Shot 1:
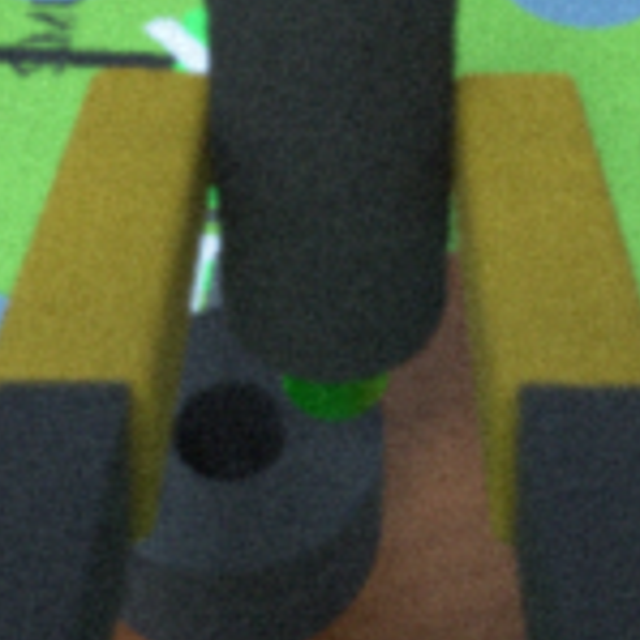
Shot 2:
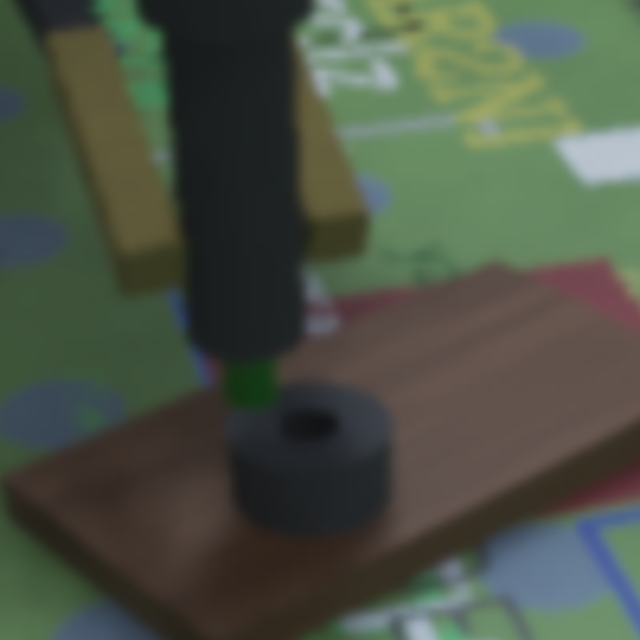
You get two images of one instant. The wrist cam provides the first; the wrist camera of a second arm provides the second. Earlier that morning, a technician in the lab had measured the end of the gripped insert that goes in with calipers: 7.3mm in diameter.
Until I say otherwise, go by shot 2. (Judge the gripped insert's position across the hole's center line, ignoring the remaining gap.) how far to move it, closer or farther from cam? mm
farther, 1.8 mm
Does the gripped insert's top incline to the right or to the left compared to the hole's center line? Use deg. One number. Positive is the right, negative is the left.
1
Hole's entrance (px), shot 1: [230, 430]
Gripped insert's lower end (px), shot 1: [335, 377]
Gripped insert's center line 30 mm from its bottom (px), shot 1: [331, 57]
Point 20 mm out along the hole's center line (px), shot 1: [222, 236]
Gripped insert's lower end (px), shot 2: [251, 395]
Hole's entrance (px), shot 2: [308, 424]
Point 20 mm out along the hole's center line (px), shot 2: [301, 289]
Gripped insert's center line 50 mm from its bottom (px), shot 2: [226, 15]
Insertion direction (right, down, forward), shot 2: [-0.01, 0.78, 0.63]
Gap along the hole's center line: 6.0 mm
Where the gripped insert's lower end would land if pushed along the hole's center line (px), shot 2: [254, 435]
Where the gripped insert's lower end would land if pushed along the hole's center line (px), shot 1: [335, 432]
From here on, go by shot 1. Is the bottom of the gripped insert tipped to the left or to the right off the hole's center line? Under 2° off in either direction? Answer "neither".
neither
